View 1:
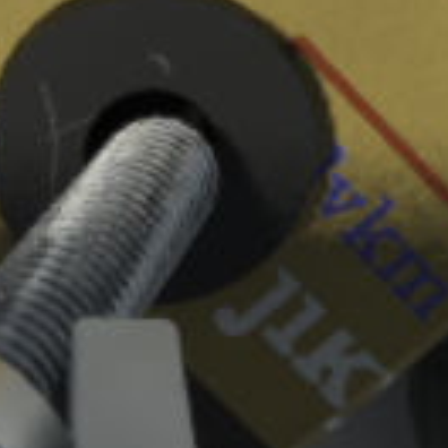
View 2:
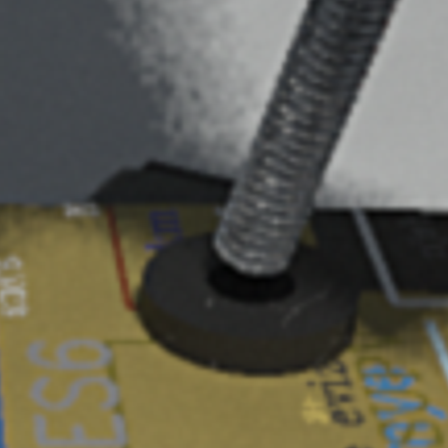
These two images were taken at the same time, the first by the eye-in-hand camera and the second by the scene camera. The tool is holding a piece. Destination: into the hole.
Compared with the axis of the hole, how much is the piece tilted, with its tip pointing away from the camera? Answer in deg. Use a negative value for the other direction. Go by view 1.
4
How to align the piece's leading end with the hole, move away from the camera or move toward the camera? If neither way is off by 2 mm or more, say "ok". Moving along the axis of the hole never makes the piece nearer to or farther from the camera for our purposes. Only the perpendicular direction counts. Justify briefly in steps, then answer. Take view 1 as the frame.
View 1: tip at (161, 174), hole at (151, 154)
View 2: tip at (251, 250), hole at (251, 282)
Let g be the gap along the axis, d the offset away from view 1's camera, and s the offset to the right in view 1
s ≈ 0.5 mm
In view 1 it looks 1.4 mm out along the axis: 0.33 g + 0.94 d = 1.4
In view 2 it looks 3.2 mm out along the axis: 0.88 g + 0.44 d + 0.19 s = 3.2
Solving: g = 3.4 mm, d = 0.3 mm
Answer: ok
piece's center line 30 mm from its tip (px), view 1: (26, 351)
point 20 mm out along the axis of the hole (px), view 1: (169, 268)
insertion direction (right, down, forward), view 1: [-0.01, -0.32, 0.95]
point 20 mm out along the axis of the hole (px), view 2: (269, 102)
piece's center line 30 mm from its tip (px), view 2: (349, 8)
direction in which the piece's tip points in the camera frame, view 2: [-0.27, 0.74, 0.62]
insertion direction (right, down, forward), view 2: [-0.06, 0.88, 0.47]
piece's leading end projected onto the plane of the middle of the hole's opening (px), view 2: (248, 280)
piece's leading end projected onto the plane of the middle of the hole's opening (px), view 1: (158, 156)
